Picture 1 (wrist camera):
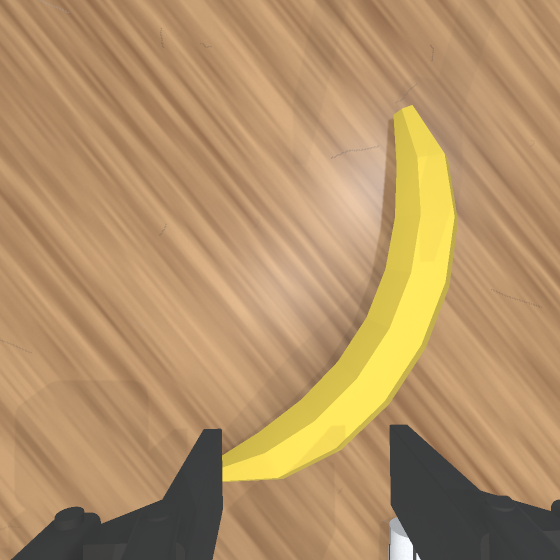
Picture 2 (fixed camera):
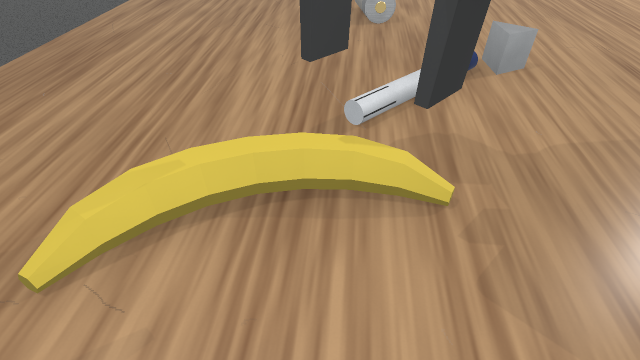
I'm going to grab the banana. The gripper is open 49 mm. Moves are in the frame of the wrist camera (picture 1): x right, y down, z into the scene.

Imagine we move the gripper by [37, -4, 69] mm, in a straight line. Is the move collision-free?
No

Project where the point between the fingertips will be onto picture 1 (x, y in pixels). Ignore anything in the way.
[377, 390]

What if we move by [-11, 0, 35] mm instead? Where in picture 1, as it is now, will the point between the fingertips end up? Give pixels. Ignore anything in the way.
[271, 426]

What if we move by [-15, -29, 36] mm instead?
[259, 348]

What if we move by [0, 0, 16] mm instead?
[303, 446]

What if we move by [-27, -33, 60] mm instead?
[235, 329]

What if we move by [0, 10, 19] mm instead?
[303, 472]

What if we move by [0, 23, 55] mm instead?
[298, 465]
